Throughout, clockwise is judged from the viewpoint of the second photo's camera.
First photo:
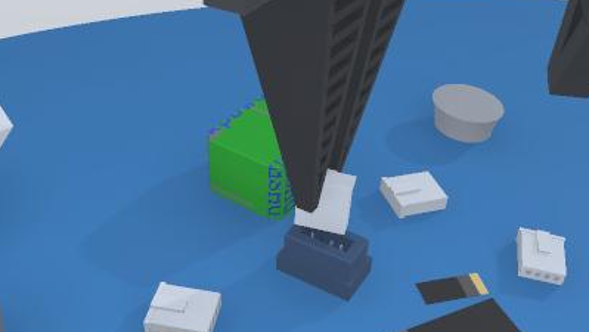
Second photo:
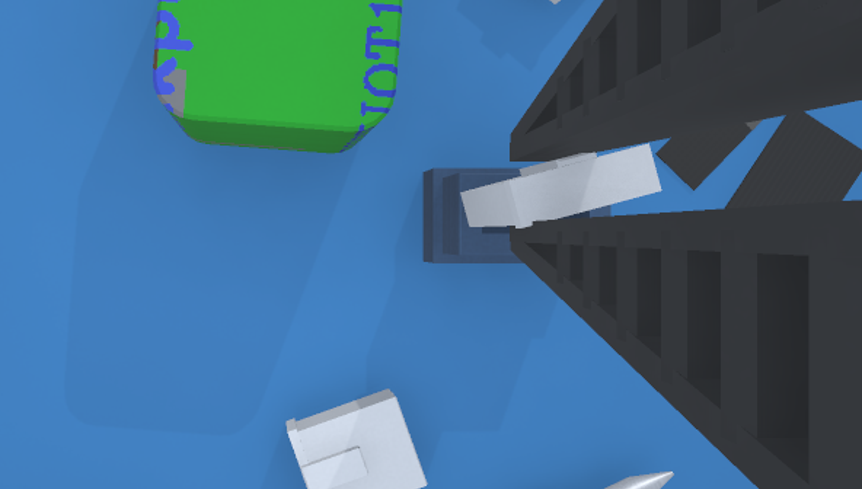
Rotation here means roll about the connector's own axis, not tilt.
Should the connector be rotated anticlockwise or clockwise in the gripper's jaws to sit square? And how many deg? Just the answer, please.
15° clockwise

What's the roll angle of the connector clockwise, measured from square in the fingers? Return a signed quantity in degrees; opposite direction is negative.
-15
